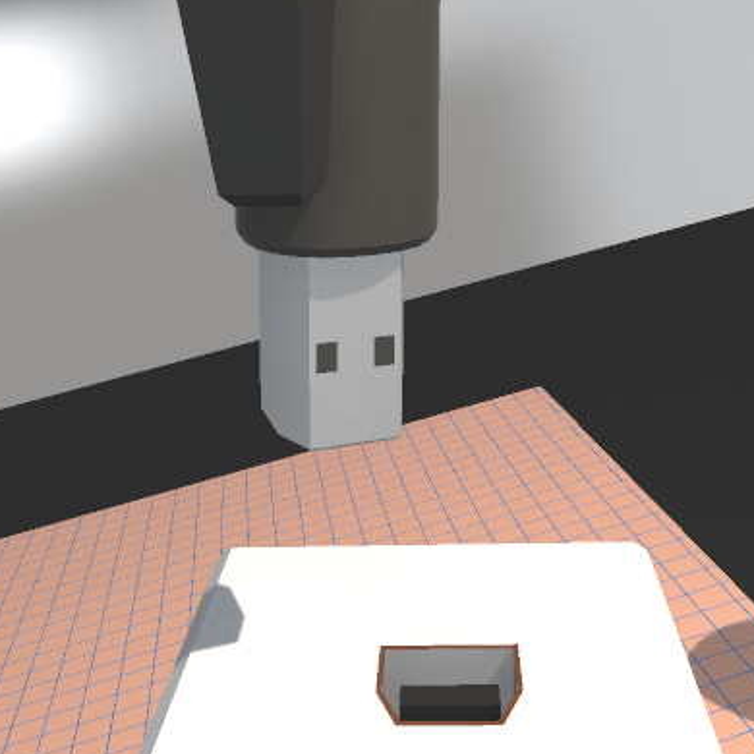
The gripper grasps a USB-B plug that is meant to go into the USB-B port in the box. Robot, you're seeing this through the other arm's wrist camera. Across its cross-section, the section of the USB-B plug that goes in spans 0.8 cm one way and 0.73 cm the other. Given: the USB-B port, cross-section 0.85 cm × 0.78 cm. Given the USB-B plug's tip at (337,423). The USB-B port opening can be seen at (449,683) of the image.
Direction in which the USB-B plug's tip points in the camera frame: [-0.01, 0.99, 0.15]
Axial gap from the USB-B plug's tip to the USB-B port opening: 17.3 mm
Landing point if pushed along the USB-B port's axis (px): (347,684)
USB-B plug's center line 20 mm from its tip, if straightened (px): (325,102)

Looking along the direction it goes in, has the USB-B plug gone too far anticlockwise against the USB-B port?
Yes

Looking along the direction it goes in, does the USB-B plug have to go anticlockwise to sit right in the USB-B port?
No

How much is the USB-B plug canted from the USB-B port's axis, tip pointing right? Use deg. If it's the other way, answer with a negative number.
-2

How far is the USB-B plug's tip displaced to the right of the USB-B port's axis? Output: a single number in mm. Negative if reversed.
-6.5

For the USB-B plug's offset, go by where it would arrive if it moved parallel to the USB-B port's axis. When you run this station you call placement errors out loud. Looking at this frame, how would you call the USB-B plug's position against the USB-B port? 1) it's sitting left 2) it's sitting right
1

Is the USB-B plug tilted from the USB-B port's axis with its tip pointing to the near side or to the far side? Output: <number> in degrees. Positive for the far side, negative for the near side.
+2

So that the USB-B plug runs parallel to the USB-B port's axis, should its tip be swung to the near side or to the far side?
Near side
